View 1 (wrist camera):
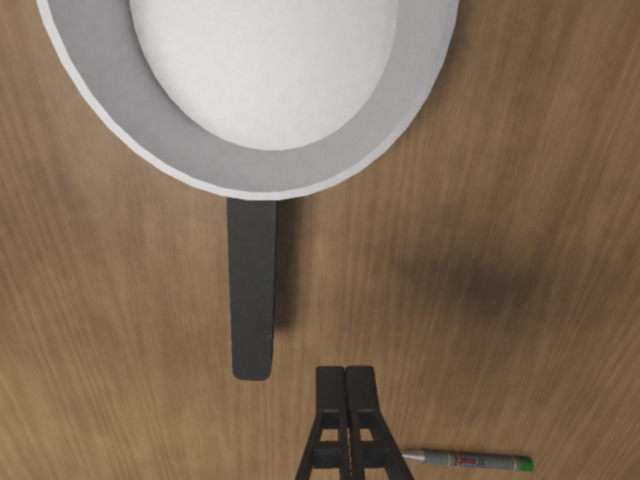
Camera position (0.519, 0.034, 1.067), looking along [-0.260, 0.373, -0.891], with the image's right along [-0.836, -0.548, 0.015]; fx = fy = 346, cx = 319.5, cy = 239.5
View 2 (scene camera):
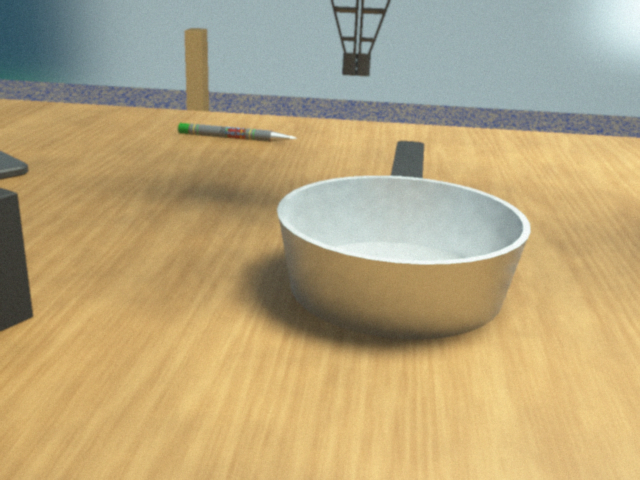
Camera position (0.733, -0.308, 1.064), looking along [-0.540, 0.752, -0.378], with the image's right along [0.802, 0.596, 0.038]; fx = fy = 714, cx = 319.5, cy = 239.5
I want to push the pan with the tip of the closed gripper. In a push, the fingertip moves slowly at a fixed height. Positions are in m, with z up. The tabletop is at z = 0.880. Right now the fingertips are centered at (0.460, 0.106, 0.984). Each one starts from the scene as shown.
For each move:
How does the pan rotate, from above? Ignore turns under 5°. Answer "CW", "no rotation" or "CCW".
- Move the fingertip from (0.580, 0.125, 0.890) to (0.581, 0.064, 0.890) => CW
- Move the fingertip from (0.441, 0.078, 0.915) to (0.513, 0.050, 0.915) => no rotation
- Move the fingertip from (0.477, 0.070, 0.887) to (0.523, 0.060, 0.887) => CW
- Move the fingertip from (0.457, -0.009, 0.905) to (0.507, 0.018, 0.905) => no rotation
